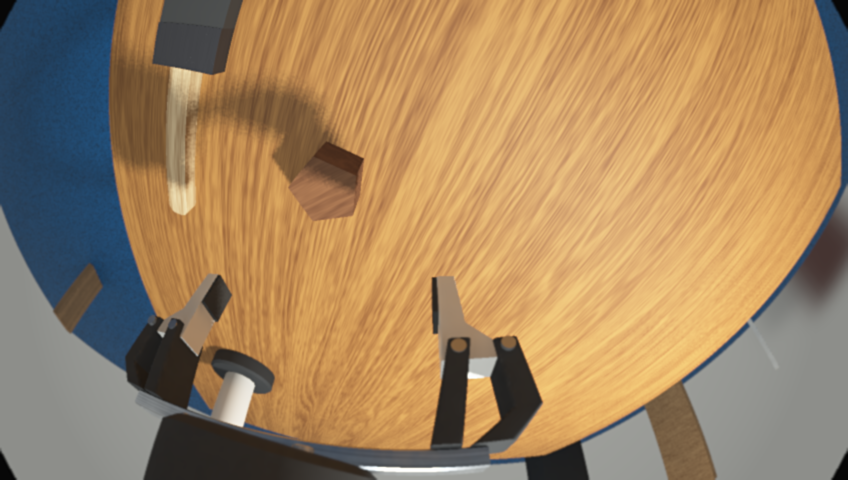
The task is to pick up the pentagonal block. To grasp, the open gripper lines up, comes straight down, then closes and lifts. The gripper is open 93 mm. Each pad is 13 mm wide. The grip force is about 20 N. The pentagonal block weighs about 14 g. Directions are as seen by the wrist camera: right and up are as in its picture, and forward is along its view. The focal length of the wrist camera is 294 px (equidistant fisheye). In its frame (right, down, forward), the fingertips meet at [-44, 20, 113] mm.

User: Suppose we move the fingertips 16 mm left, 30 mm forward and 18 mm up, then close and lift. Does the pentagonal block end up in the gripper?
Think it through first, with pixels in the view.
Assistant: Open fingertips: [236, 244] and [397, 241]
Their height above the table: 40 mm
Way in: clear.
Between the pads: nothing. They close 17 mm short of it.
Answer: No
